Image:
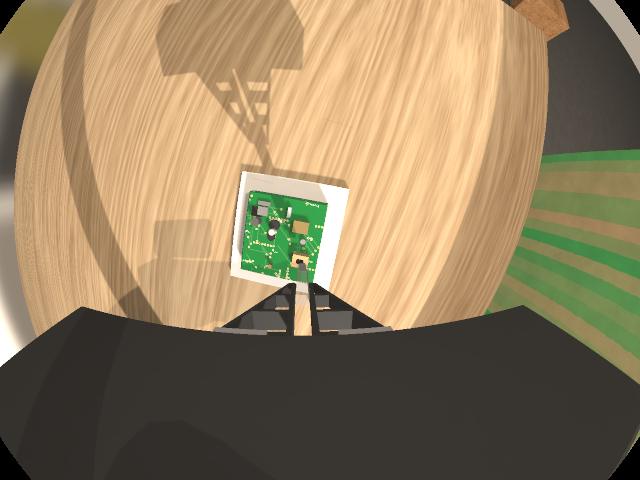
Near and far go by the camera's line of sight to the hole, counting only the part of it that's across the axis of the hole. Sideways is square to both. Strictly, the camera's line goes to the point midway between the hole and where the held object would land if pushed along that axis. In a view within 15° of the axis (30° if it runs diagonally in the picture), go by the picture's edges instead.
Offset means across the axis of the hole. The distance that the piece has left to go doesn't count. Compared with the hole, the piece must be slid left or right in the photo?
Left
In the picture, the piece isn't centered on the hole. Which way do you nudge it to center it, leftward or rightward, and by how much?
Leftward, 2.4 mm
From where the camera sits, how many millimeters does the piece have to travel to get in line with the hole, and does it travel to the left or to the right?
2.4 mm, to the left
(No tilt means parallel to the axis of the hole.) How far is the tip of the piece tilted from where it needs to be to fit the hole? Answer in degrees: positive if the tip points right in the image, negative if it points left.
-7°
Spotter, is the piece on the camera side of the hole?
Yes
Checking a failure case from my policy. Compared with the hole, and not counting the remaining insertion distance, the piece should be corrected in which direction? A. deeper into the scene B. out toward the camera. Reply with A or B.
A
